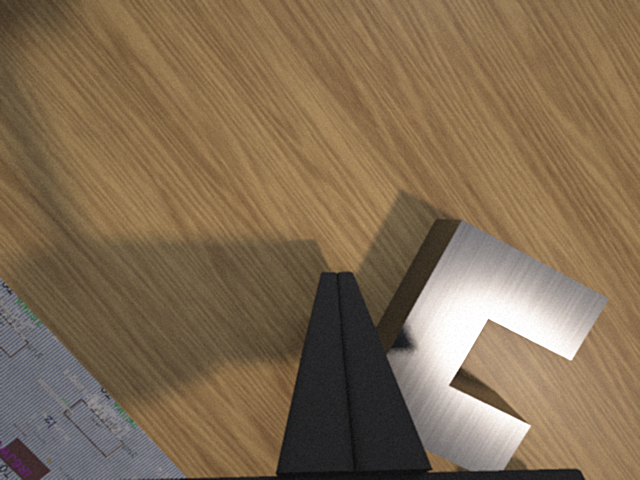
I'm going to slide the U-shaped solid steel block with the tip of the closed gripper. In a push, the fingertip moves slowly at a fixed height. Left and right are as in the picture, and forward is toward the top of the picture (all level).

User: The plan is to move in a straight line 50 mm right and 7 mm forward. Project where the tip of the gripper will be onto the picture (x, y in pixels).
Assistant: [448, 264]

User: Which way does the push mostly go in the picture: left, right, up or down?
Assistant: right

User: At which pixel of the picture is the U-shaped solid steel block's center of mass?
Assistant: [457, 340]

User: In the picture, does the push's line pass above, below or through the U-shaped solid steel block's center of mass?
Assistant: Above it

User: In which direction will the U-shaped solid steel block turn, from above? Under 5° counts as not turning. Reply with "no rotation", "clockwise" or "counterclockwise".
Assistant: clockwise
